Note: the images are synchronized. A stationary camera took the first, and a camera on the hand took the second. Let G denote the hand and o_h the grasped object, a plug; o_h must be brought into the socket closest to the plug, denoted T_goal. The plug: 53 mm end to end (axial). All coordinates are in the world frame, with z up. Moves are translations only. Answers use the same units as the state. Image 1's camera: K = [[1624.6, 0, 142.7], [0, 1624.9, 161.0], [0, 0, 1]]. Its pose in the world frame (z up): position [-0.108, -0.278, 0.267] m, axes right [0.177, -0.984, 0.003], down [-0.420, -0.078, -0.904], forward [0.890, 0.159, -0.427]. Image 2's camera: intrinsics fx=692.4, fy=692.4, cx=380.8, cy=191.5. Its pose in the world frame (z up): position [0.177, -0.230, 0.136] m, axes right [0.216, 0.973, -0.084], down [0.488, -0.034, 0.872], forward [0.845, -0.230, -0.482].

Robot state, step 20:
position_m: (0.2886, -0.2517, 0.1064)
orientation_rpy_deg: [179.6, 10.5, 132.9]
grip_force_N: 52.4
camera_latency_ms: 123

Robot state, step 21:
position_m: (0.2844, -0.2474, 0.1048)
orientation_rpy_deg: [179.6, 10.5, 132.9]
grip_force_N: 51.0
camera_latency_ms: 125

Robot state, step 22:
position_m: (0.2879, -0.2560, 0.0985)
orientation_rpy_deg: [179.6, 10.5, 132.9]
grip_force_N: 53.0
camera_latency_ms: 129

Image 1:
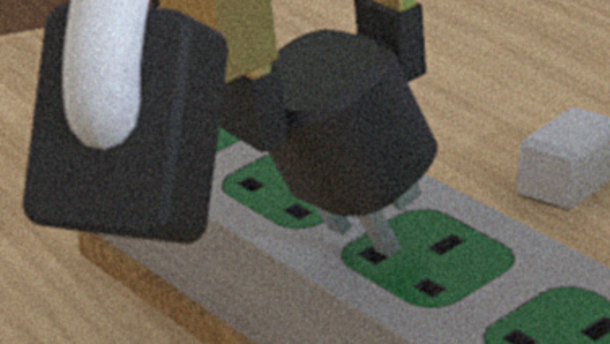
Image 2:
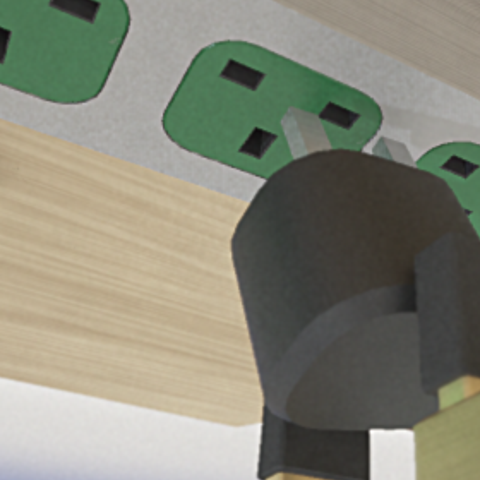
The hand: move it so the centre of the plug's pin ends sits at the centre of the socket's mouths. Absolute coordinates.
(0.2831, -0.2668, 0.0903)
